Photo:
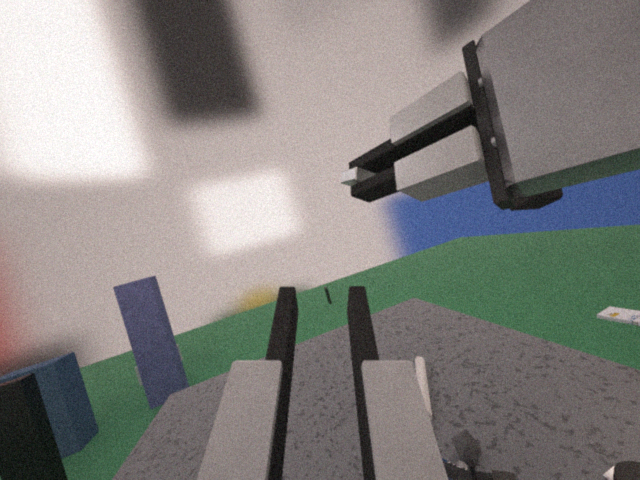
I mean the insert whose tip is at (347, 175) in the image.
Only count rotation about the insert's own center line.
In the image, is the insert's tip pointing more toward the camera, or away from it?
toward
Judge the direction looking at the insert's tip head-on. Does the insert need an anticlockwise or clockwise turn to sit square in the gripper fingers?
anticlockwise
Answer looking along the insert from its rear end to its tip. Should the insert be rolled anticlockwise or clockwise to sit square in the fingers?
clockwise
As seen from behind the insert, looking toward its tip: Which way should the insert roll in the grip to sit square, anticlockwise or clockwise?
clockwise
